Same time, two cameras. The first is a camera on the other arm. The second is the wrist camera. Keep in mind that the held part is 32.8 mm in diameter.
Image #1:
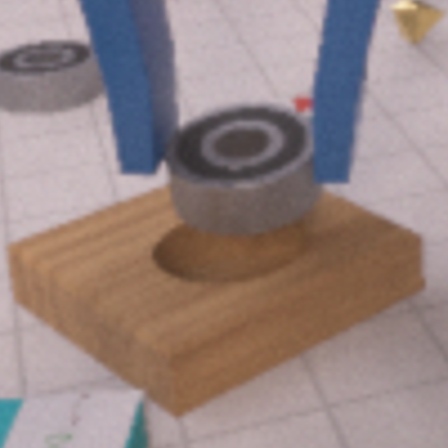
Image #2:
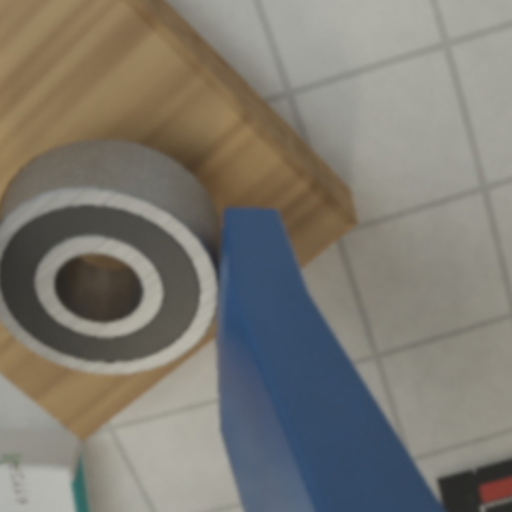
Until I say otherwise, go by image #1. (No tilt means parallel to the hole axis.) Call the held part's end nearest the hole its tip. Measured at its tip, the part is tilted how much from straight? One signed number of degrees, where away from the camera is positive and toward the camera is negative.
+10°
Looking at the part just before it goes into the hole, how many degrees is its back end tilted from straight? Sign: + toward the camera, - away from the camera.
+10°
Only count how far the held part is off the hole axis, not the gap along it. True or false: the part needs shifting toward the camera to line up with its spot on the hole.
True
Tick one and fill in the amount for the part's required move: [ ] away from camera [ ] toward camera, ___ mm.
Toward camera, 5.2 mm
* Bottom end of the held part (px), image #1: (248, 189)
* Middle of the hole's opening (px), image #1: (232, 244)
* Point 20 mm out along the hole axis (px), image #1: (224, 160)
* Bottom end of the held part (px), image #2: (109, 236)
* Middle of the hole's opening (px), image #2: (98, 240)
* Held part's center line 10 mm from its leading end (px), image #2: (100, 278)
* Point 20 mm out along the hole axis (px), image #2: (78, 304)
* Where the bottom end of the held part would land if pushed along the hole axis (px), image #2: (117, 206)
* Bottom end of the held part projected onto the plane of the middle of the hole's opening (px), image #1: (252, 230)
